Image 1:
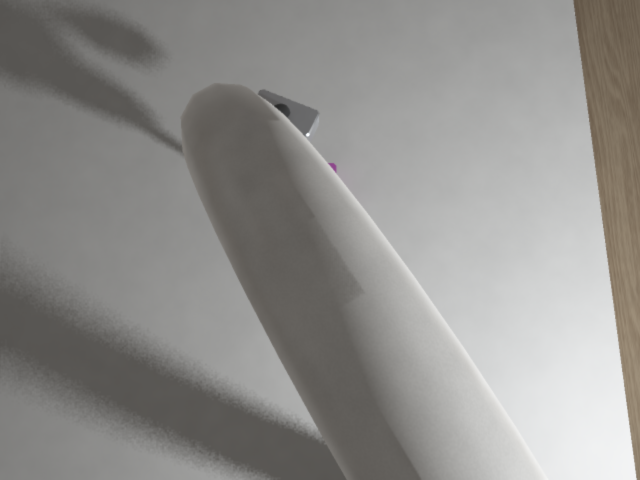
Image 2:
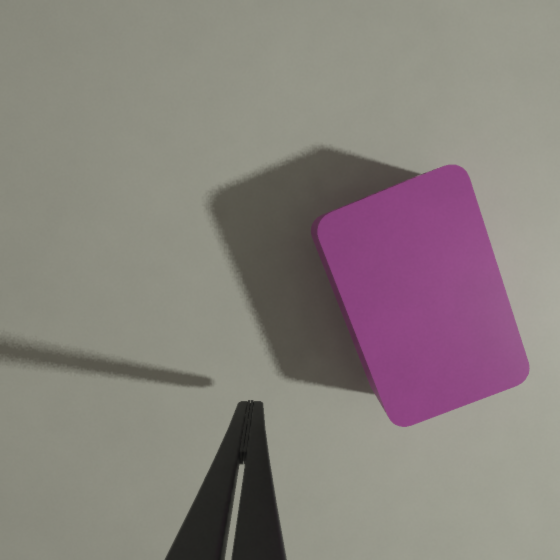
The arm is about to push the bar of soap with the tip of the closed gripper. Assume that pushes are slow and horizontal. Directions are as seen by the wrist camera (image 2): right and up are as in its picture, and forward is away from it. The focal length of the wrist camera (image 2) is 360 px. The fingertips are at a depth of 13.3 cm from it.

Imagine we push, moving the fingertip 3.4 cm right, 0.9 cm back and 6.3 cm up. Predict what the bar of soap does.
It slides, and turns clockwise by about 20° (seen from above).
